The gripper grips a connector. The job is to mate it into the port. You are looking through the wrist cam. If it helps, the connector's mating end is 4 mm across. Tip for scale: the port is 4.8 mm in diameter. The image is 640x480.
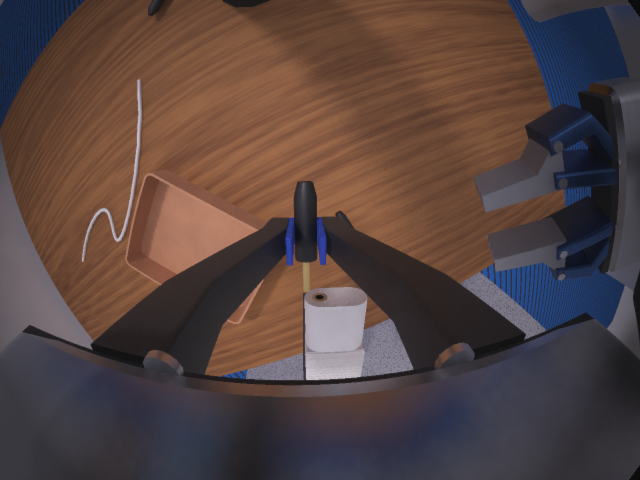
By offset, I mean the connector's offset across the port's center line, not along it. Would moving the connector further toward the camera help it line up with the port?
No

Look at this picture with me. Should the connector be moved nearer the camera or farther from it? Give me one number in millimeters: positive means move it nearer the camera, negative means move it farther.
-4.9 mm

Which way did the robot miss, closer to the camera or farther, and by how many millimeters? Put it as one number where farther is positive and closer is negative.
-4.9 mm

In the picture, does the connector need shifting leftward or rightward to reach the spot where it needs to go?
It needs shifting rightward.

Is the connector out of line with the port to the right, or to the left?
left
